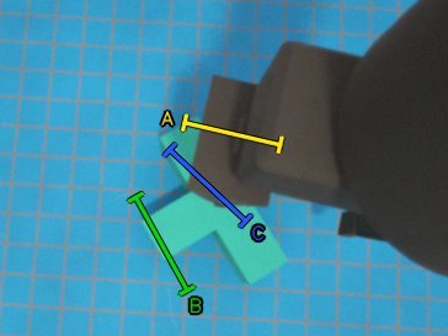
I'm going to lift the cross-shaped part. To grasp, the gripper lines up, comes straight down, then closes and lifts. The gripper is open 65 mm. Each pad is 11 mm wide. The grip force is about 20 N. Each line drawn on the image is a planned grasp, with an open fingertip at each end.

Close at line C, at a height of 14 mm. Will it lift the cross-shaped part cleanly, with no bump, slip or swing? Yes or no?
No
